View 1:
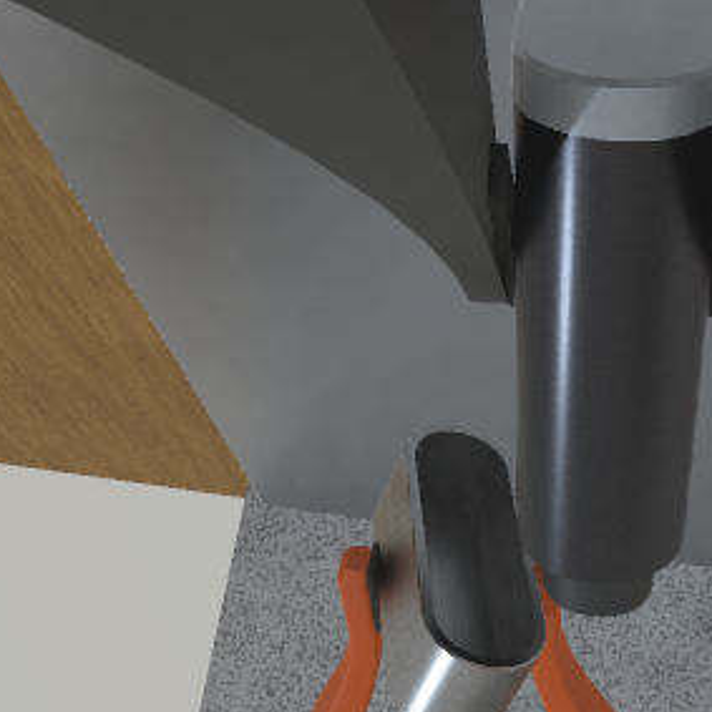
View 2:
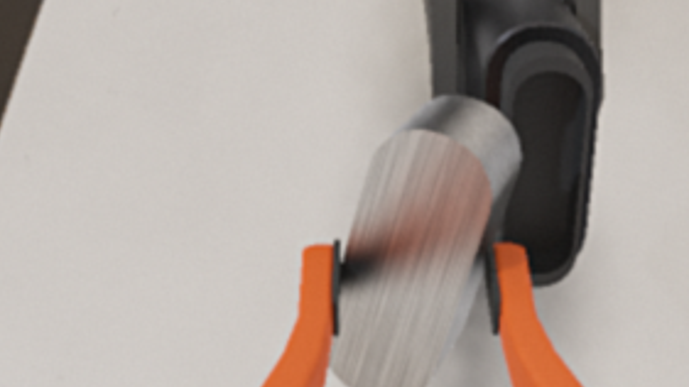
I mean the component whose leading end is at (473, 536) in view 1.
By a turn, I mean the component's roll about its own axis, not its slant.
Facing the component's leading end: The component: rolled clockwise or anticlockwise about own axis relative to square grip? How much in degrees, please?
15.1° anticlockwise
